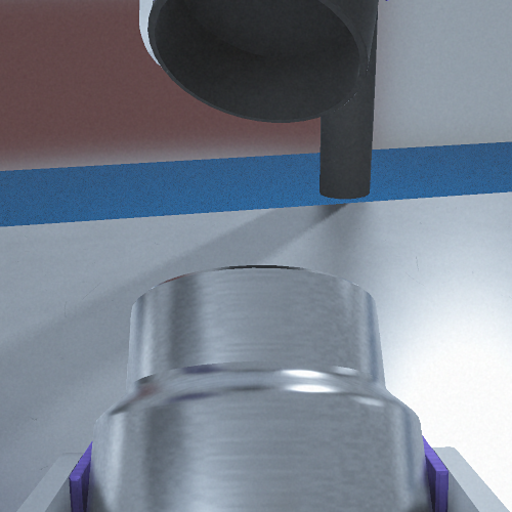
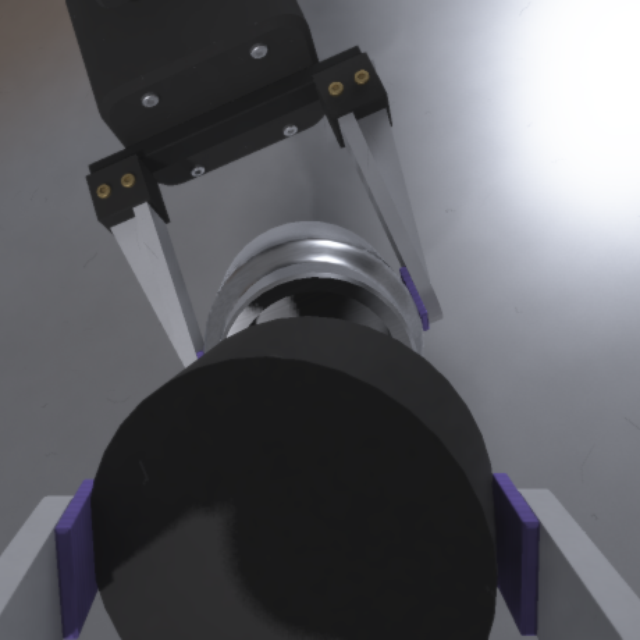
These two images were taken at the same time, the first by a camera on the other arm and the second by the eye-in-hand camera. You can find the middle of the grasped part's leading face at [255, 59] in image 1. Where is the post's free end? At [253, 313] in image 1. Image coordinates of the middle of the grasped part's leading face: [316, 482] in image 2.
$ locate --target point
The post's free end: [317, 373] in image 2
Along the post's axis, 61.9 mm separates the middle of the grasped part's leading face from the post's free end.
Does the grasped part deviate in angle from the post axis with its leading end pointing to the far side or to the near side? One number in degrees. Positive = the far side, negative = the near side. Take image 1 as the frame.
6

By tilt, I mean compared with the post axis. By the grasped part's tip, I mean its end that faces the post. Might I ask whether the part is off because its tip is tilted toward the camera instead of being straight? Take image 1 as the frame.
No

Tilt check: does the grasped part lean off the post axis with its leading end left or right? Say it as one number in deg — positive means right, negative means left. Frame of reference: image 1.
-13

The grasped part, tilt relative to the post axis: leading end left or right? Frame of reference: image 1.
Left

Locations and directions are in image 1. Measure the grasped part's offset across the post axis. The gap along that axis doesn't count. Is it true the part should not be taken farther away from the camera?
No

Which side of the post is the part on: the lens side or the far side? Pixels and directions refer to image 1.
the lens side

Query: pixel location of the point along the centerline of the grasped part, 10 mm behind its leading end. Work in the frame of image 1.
[263, 24]

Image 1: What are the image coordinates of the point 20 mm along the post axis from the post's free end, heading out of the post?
[251, 222]

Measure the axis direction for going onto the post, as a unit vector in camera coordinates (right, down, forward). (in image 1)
[0.01, 0.91, -0.40]

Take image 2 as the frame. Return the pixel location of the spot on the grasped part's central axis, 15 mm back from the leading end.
[293, 528]

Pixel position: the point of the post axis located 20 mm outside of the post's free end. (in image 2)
[321, 401]

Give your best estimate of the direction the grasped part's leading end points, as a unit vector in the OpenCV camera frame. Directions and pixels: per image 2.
[0.27, -0.14, 0.95]

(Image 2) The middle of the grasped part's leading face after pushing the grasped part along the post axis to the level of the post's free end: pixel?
[305, 367]

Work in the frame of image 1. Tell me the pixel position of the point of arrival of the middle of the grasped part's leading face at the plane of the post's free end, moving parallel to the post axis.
[263, 309]
